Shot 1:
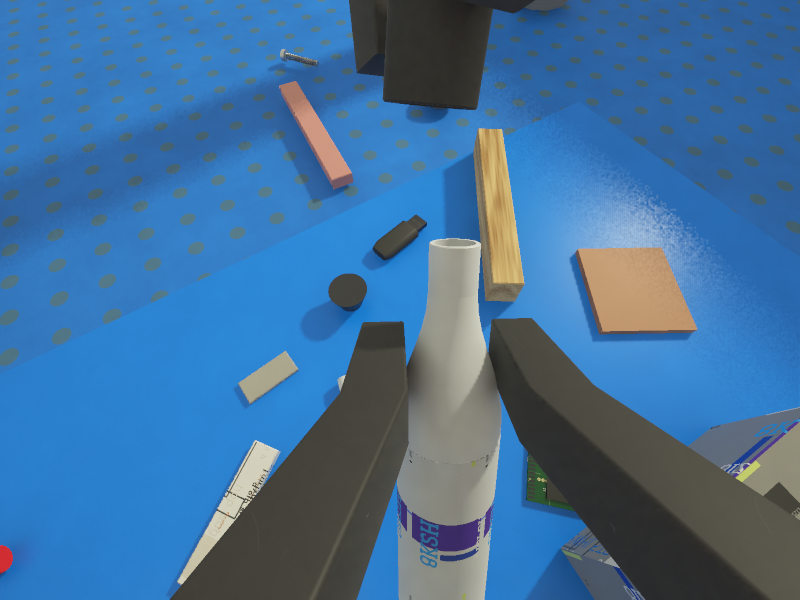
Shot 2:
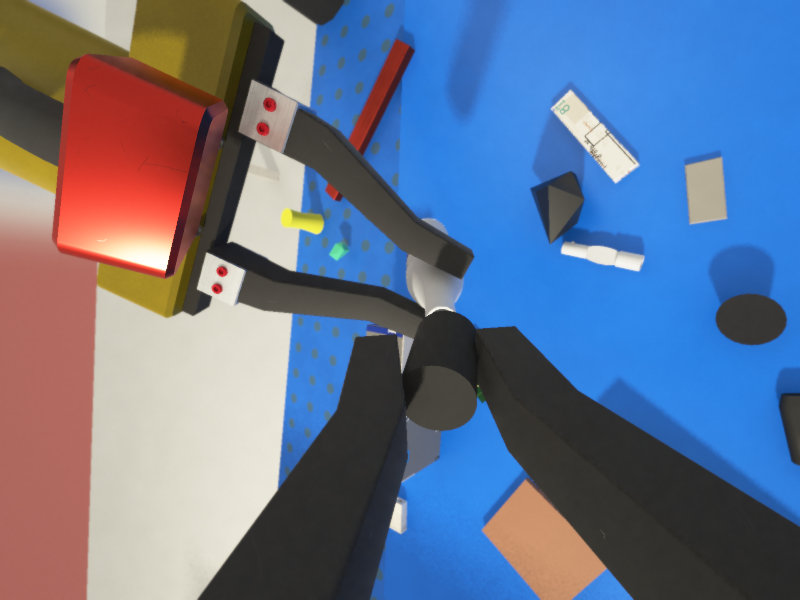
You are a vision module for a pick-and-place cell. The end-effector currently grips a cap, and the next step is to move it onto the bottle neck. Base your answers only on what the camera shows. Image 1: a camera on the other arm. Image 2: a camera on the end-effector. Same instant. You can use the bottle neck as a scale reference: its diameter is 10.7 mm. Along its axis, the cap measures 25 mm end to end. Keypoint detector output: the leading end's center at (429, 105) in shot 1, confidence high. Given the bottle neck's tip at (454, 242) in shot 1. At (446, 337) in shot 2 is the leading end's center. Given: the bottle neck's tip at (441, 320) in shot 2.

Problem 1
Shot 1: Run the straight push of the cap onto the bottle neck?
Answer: No. Swing the cap's back end 6 degrees left and 8 degrees away from the camera, pivoting on its leading end. Move the cap 5.5 mm right and 4.6 mm away from the camera. Then push it straight on.
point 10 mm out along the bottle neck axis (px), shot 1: (456, 192)
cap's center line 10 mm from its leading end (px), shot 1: (437, 35)
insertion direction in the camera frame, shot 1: [0.01, 0.94, 0.33]
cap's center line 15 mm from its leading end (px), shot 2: (441, 370)
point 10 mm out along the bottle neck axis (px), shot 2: (444, 334)
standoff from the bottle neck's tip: 24.7 mm
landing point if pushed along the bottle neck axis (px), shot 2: (440, 301)
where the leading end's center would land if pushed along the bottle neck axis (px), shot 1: (427, 246)
